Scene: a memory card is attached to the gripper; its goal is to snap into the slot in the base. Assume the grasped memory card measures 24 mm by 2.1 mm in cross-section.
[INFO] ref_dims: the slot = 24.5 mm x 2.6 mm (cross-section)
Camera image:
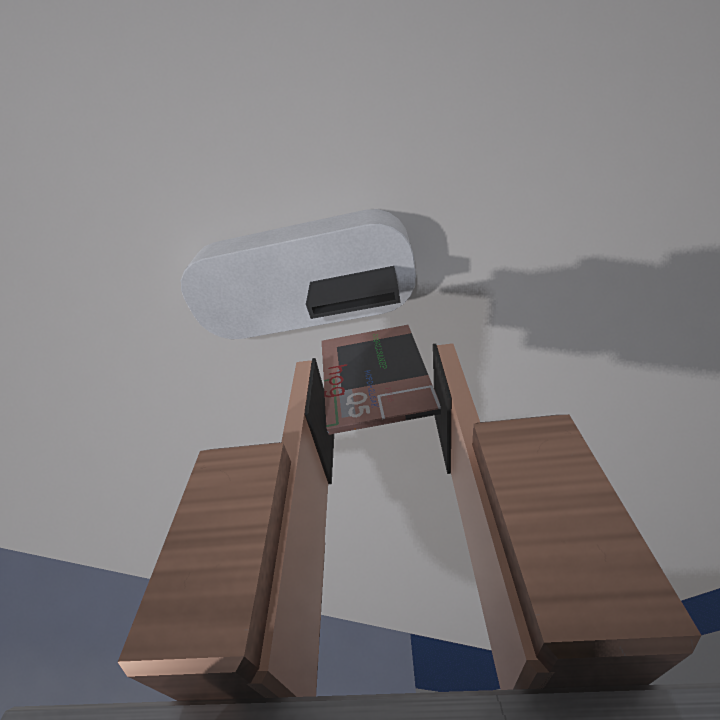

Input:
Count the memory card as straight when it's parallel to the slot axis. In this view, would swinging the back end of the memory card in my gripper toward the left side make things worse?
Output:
No
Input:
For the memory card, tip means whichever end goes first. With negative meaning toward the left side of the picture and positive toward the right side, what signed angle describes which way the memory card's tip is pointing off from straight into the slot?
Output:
-6°
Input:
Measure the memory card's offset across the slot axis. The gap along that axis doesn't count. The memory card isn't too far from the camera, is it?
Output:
Yes, it is.
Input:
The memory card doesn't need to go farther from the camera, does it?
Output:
No, it doesn't.
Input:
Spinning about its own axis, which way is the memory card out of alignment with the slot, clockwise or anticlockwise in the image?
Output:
It's out clockwise.
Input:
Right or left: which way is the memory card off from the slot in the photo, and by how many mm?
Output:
Right, 3.3 mm
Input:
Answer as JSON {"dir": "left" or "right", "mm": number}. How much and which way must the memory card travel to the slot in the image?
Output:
{"dir": "left", "mm": 3.3}
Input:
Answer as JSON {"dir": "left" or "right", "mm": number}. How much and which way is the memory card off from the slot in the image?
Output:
{"dir": "right", "mm": 3.3}
